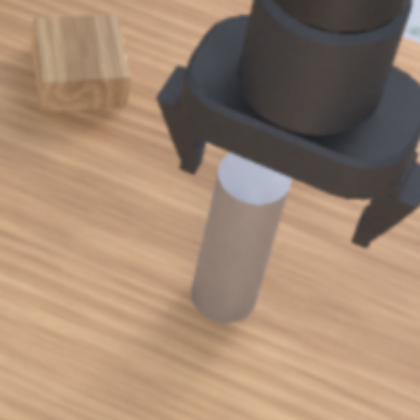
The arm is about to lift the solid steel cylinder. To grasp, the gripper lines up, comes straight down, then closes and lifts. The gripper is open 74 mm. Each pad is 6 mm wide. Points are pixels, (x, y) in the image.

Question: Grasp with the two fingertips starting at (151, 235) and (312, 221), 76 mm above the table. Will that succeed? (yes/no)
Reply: no
